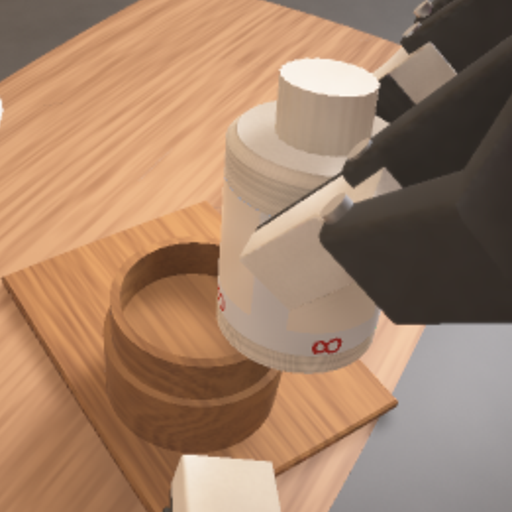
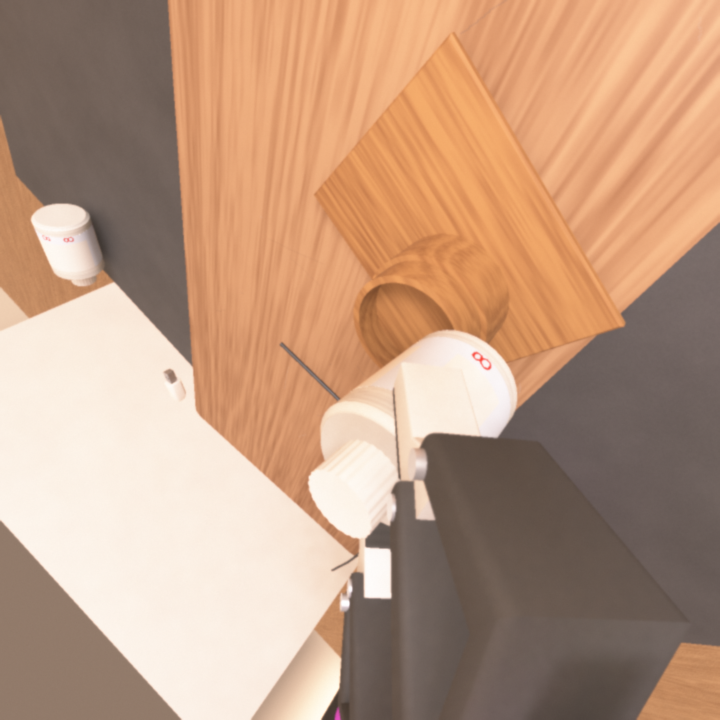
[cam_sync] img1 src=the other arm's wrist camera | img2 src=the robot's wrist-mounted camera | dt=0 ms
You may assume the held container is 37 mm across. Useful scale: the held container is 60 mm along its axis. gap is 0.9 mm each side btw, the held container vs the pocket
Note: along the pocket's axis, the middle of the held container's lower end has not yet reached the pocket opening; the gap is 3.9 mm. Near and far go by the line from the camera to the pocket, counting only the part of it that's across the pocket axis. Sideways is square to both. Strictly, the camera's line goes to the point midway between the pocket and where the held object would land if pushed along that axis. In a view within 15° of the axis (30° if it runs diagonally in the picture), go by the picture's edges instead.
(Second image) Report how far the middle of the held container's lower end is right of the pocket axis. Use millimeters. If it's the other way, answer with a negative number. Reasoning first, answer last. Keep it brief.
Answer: Leading end at (461, 381), pocket at (404, 335)
Gap along the axis ≈ 3.9 mm
Pushed straight in, it lands at (466, 374)
Its miss has a component of 72.1 px right
Scale that way ≈ 3.02 px/mm
Offset = 72.1 / 3.02 = 23.9 mm
Answer: 23.9
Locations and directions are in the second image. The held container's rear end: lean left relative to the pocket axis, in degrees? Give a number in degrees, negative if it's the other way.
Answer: 5
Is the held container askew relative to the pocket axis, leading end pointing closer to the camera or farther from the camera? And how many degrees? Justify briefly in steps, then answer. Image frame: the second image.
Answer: Leading end at (461, 381)
50 mm back along its center line: (365, 477)
If it were straight, that would be at (374, 496)
The difference has a component of 6.9 px closer to the camera
At about 1.95 px/mm, that's 6.9 / 1.95 = 3.5 mm
Its rear end leans asin(3.5 / 50) = 4° that way, so its leading end points farther from the camera
Answer: Farther, 4°
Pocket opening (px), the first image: (199, 296)
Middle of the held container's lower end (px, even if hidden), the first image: (295, 322)
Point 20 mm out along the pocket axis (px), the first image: (205, 233)
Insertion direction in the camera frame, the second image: [0.58, -0.53, 0.62]
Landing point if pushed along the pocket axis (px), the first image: (292, 333)
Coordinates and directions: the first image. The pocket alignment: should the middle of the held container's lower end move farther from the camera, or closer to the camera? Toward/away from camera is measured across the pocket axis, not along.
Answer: Farther
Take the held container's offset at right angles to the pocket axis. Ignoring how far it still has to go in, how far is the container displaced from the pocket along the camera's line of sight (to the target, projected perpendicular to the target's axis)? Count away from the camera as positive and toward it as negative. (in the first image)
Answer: -6.7 mm
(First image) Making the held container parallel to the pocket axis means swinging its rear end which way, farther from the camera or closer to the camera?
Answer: Closer
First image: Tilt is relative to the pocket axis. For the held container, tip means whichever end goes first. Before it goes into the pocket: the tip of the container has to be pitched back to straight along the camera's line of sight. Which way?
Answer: Away from the lens
